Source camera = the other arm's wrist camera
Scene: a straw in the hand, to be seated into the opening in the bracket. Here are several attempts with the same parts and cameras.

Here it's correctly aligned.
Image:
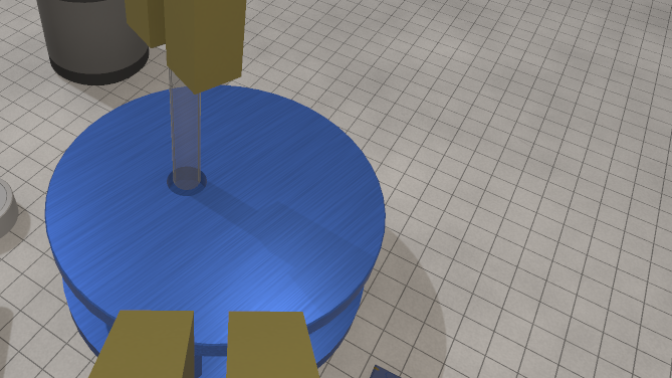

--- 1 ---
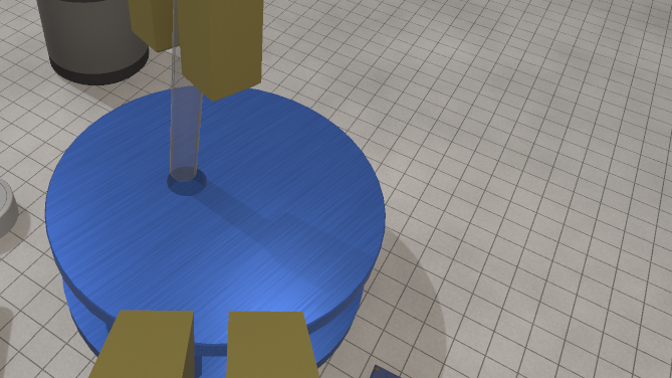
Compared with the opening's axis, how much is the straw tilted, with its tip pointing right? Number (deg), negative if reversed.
-3
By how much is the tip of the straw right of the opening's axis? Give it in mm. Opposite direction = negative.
-1.1
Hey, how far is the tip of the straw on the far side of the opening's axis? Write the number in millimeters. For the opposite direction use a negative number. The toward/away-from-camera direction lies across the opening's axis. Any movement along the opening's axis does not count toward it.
1.6
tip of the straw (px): (183, 171)
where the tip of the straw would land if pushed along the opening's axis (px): (183, 177)

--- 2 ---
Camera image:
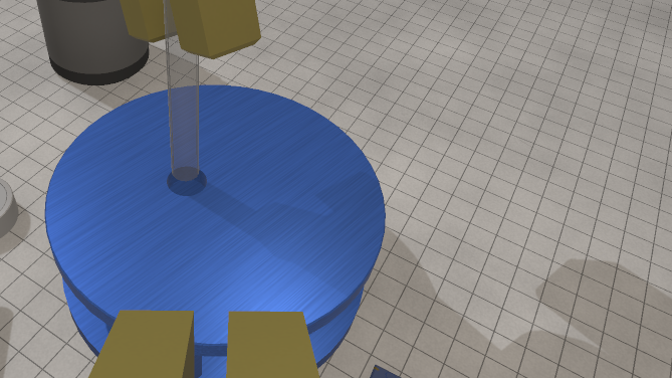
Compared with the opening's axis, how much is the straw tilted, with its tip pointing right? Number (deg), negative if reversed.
0
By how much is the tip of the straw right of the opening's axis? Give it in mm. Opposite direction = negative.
-0.4
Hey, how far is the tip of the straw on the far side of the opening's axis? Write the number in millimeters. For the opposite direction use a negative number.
-0.2
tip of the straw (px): (185, 171)
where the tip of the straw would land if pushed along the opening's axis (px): (185, 181)

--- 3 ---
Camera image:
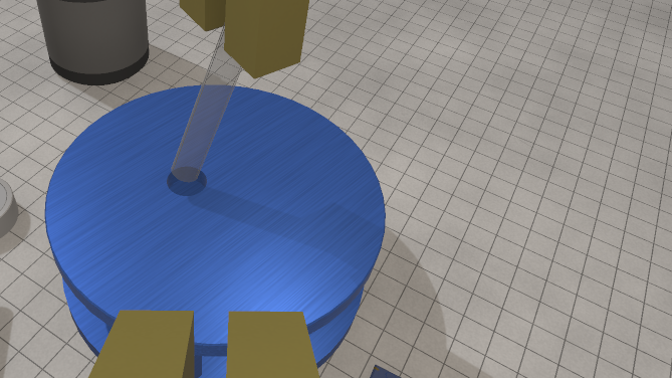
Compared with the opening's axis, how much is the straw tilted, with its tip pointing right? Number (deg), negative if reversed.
-17
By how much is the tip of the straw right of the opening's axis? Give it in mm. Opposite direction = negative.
-0.6
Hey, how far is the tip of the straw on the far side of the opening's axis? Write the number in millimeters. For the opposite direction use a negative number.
-2.4
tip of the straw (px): (184, 172)
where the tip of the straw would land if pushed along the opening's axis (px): (184, 186)
